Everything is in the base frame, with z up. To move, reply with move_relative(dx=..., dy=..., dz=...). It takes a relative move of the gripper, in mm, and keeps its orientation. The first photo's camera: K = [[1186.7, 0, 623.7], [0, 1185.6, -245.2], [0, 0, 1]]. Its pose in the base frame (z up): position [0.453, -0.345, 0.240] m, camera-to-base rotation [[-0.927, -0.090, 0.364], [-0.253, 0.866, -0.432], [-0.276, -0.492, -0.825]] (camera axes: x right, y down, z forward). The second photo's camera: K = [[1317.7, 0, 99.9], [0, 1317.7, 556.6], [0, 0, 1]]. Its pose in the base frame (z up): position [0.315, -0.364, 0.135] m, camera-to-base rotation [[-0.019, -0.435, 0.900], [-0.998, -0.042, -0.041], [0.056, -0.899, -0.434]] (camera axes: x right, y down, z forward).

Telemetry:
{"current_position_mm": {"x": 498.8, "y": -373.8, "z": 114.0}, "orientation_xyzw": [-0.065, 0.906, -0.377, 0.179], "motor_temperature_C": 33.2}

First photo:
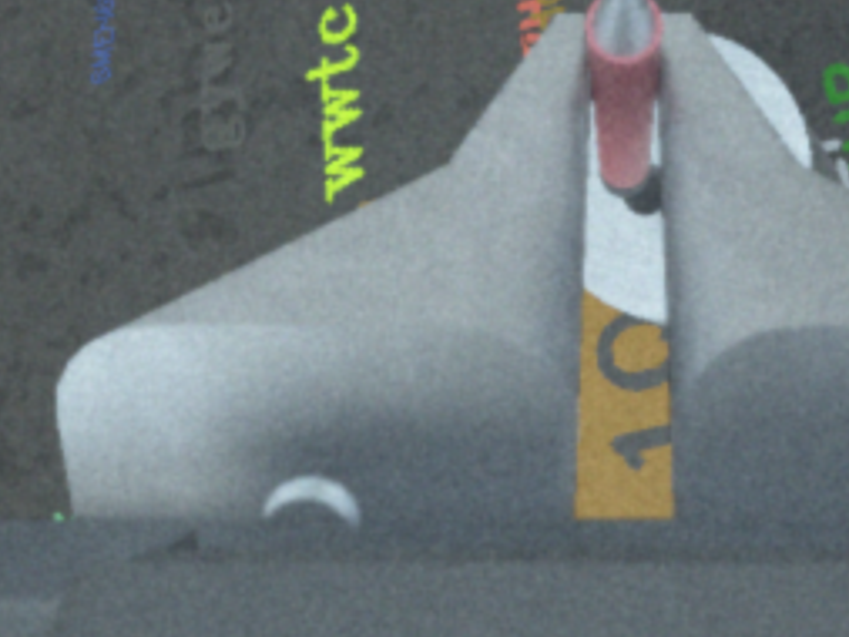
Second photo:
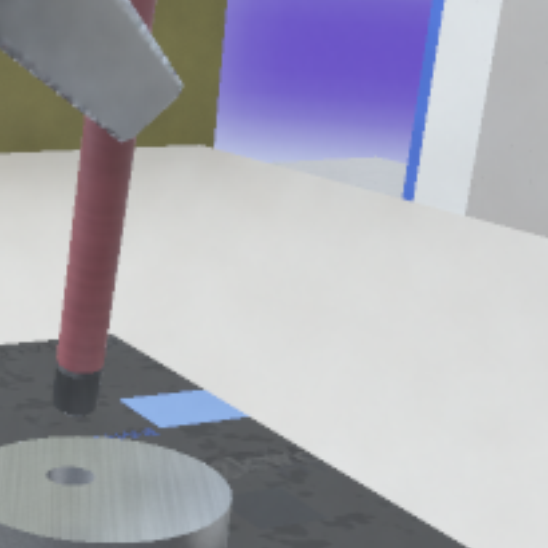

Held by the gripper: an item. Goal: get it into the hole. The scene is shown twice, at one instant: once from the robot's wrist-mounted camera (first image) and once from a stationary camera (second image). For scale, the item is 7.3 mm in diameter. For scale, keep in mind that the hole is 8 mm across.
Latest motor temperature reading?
33.2 C

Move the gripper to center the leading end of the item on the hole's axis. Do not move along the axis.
move_relative(dx=-0.1, dy=0.0, dz=0.0)
